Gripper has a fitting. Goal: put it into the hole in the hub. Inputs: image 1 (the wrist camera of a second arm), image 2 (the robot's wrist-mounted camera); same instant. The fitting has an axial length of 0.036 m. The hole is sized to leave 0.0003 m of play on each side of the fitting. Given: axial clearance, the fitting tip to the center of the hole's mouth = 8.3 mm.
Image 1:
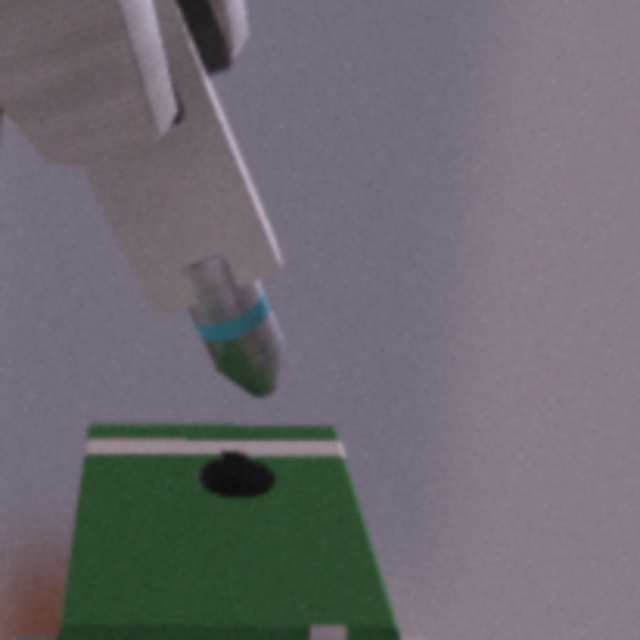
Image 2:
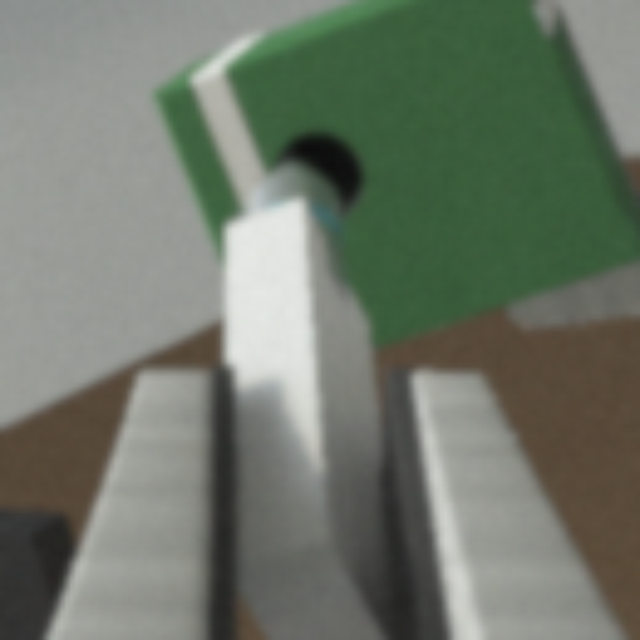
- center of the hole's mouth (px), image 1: (236, 477)
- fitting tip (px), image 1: (264, 388)
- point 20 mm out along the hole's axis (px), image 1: (246, 246)
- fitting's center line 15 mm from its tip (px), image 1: (192, 225)
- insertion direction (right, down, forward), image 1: [-0.01, 0.92, 0.38]
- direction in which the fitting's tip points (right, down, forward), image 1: [0.39, 0.83, 0.40]
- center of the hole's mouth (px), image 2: (319, 176)
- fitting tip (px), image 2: (292, 177)
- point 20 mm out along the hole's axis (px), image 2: (261, 259)
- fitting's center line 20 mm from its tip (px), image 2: (305, 391)
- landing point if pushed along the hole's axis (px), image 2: (313, 149)
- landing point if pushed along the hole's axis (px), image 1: (260, 479)
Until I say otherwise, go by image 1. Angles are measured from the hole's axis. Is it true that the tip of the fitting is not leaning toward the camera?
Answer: Yes
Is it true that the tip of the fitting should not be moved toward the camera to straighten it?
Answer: No
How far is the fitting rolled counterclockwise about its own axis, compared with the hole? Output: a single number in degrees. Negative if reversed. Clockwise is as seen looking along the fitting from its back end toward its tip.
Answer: -1
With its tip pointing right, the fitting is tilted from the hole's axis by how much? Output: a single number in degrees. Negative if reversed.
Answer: 23
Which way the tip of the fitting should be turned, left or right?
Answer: It should be turned to the left.
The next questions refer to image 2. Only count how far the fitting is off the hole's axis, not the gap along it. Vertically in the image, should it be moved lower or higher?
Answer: Lower
